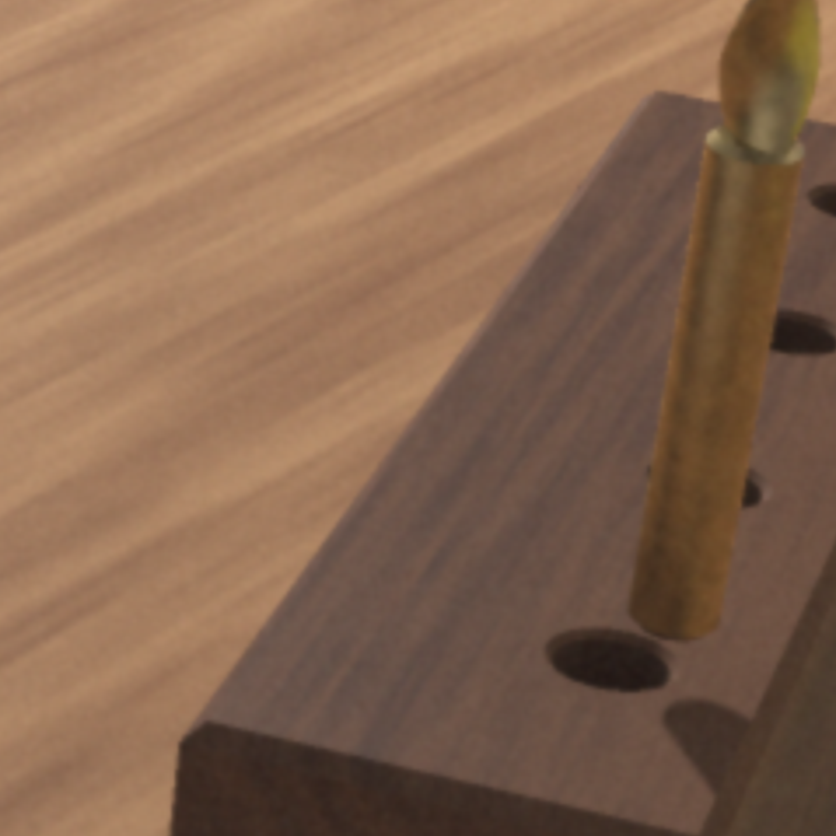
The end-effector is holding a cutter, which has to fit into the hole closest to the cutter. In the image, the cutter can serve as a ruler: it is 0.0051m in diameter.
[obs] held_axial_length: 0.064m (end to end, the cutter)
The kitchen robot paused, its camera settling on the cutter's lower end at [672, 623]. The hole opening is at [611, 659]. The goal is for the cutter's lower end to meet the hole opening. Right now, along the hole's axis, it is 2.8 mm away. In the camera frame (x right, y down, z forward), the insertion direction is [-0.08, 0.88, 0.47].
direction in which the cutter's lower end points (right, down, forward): [-0.09, 0.86, 0.50]
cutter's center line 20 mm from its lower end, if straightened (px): [726, 288]
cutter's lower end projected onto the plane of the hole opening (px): [664, 667]
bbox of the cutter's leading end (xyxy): [635, 605, 709, 641]
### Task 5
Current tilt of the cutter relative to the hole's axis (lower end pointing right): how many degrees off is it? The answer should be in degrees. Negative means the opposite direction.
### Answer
-1
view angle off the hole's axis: 63 degrees
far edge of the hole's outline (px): [616, 633]
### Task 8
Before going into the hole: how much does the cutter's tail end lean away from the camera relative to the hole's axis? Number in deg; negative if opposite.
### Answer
-2
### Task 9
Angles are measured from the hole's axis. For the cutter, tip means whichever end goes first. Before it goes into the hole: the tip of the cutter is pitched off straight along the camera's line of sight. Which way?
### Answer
Away from the lens
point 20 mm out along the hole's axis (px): [663, 328]
